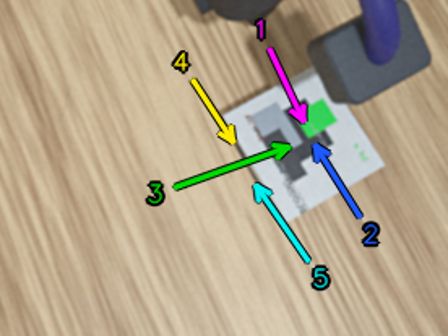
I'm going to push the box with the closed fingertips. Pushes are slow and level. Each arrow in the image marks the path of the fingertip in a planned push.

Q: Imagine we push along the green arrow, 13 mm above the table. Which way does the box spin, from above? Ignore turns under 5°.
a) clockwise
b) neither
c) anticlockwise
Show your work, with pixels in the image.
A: The push goes from [176, 186] to [287, 147].
In the image, it goes mostly right.
The center of mass is at [299, 143].
The push's line passes through the center of mass.
Pushing right, through the center of mass, slides it with almost no turn.
Answer: b
